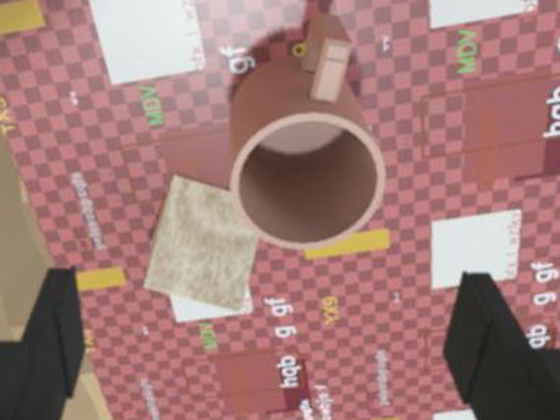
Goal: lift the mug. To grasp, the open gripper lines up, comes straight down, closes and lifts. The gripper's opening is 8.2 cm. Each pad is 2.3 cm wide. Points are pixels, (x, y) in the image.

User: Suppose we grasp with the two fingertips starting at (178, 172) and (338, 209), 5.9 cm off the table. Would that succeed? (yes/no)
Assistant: no
